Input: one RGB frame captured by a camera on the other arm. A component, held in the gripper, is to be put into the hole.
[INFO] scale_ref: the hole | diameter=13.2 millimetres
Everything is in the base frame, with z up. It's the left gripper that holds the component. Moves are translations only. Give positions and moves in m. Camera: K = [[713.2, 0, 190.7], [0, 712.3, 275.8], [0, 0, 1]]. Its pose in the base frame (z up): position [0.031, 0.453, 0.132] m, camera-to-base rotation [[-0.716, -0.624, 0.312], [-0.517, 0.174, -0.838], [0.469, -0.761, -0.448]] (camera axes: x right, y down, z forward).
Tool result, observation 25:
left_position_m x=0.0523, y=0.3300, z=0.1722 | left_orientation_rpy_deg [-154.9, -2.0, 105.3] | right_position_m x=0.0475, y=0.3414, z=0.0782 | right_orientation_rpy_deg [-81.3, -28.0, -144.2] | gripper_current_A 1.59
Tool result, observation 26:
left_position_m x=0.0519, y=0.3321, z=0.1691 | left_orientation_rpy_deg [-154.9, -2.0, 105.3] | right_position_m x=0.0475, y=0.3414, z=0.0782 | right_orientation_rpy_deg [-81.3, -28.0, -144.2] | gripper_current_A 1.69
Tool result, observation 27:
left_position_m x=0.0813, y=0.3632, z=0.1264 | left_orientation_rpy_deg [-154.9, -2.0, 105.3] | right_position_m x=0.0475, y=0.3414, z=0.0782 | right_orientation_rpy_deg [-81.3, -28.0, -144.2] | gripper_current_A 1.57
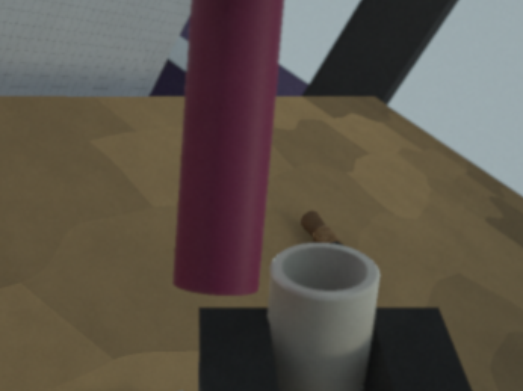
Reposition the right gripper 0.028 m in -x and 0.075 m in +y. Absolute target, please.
x=0.0195, y=0.4164, z=0.0782
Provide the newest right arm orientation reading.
[-81.3, -28.0, -144.2]
